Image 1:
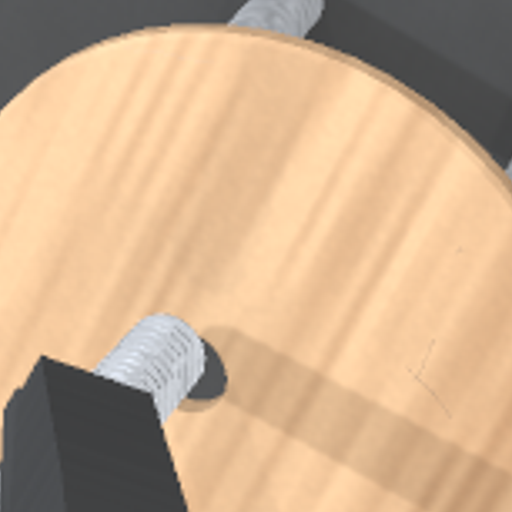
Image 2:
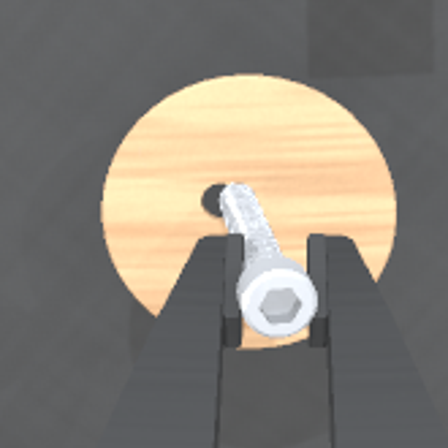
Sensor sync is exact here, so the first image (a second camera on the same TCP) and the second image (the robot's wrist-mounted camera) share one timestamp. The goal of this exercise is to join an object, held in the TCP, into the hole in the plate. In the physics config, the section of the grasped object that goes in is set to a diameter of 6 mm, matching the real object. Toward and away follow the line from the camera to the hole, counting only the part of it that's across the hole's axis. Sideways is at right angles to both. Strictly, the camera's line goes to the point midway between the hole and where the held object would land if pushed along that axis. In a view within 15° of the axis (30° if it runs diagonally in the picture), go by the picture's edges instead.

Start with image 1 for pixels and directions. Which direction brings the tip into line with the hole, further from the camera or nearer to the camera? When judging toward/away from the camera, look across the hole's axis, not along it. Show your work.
Image 1: tip at [166, 352], hole at [183, 371]
Image 2: tip at [236, 199], hole at [221, 202]
Let g be the gap along the axis, d the offset away from image 1's camera, and s the offset to the right in image 1
s ≈ -1.7 mm
In image 1 it looks -0.3 mm out along the axis: 0.6 g + 0.8 d + 0.01 s = -0.3
In image 2 it looks 2.4 mm across the axis (right is positive): -1.0 d + 0.08 s = 2.4
Solving: g = 2.9 mm, d = -2.5 mm
So: further
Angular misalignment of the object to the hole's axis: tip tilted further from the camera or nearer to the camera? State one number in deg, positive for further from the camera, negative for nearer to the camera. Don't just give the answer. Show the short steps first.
If it were straight, the object would be seen about 37° from end-on
It's seen about 28° from end-on
Its rear end leans 37 - 28 = 9° nearer to the camera, so its tip points further from the camera
So: 9
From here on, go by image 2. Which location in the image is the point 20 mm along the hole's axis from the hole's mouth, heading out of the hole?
[213, 246]
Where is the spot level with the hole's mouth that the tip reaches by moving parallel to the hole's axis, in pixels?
[237, 193]
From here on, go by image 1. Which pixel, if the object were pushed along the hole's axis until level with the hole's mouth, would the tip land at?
[181, 332]
